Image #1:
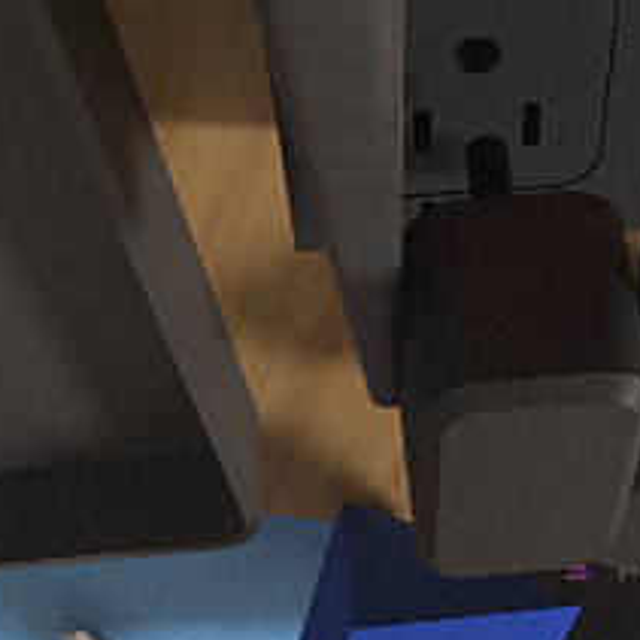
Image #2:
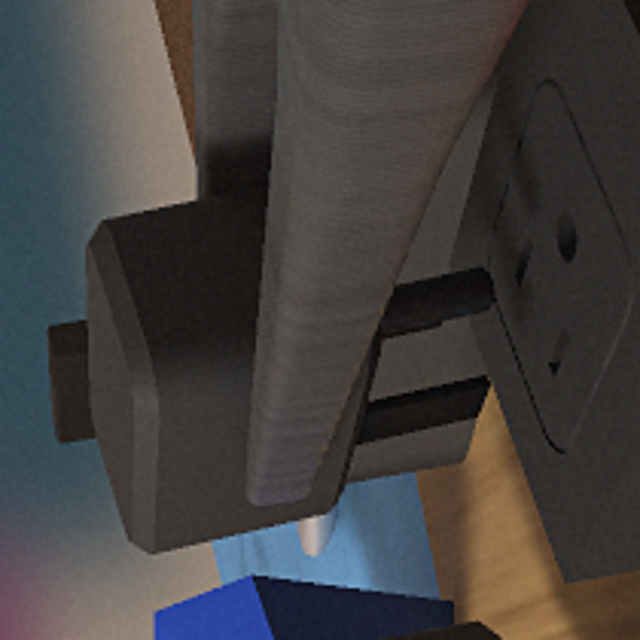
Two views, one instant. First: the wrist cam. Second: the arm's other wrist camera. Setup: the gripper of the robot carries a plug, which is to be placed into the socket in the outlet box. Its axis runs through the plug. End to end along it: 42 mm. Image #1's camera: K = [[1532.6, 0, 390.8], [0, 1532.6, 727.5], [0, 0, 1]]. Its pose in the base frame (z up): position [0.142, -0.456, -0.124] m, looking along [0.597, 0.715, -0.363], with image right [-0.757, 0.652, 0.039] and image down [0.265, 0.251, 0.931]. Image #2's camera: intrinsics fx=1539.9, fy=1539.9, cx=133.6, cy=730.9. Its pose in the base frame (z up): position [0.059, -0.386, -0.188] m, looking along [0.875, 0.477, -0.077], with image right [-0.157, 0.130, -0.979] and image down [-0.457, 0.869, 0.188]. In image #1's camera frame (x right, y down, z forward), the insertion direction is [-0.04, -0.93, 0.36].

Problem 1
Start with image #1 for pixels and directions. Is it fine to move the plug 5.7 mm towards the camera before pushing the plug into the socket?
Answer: Not yet. Tilt the plug's back end 3° left, pivoting on its tip. Roll it 2° counterclockwise, as seen from its back end. Then make that move, and push it straight in.
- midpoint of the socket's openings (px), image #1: [477, 95]
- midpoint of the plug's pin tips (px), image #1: [482, 183]
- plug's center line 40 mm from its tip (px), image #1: [527, 484]
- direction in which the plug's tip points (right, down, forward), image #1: [-0.10, -0.93, 0.37]
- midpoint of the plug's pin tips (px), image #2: [475, 321]
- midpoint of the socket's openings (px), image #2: [552, 274]
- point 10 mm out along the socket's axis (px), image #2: [462, 289]
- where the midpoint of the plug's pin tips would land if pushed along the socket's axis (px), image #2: [540, 310]
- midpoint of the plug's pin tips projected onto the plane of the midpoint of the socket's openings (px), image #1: [478, 132]

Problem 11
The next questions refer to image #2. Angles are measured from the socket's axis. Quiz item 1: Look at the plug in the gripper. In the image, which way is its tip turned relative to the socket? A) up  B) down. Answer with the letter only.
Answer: A
